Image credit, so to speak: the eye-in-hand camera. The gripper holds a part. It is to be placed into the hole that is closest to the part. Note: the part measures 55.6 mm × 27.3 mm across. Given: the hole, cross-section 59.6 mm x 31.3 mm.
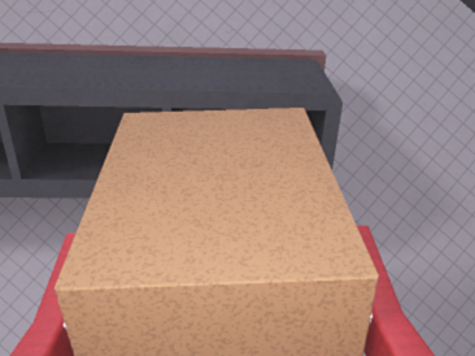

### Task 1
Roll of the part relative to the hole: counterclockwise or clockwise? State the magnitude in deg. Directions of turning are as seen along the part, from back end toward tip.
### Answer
Counterclockwise, 3 deg
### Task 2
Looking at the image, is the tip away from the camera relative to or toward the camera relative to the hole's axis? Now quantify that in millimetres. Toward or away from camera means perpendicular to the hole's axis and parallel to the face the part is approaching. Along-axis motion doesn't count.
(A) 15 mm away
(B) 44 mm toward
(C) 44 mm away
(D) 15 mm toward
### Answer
D
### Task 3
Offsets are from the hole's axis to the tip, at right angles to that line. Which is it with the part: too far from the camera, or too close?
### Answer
Too close to the camera, 15 mm.
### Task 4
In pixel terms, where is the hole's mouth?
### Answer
(247, 147)
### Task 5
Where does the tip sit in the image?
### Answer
(215, 151)
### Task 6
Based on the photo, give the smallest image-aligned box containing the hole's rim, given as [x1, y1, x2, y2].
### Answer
[171, 107, 326, 183]
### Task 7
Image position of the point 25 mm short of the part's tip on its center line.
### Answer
(216, 187)
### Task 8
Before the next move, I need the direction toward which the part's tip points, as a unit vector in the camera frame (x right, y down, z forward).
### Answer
[-0.04, -0.58, 0.82]
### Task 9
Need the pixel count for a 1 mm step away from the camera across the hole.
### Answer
2.3
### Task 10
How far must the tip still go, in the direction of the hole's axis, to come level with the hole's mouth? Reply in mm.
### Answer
36 mm
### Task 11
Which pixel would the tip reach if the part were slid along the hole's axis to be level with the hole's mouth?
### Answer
(215, 112)
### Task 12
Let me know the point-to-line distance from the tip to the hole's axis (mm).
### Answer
19 mm
